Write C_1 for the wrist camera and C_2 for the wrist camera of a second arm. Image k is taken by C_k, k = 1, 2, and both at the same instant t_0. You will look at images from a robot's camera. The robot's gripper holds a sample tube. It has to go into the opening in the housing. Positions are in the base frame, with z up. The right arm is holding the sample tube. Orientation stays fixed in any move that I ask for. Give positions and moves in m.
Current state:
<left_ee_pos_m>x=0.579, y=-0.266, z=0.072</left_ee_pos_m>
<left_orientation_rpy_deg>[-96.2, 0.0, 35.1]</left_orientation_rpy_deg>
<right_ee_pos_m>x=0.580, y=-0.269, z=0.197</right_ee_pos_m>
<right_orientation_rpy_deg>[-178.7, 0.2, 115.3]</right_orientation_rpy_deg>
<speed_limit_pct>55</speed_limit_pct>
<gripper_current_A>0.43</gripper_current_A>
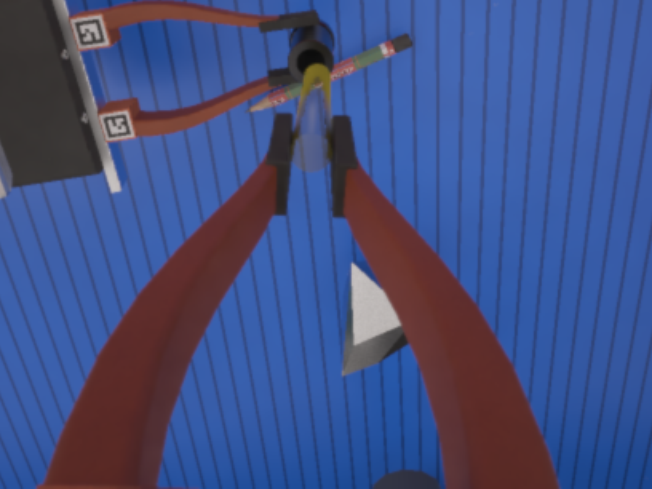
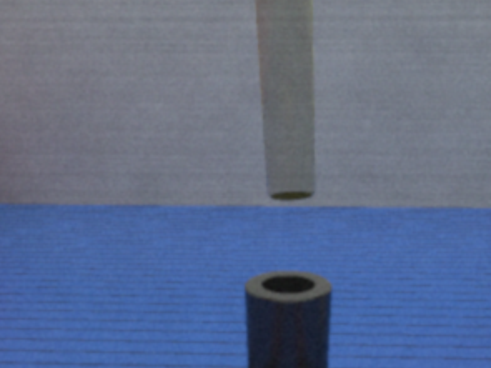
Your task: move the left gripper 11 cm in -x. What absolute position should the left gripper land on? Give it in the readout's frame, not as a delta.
x=0.469, y=-0.266, z=0.072
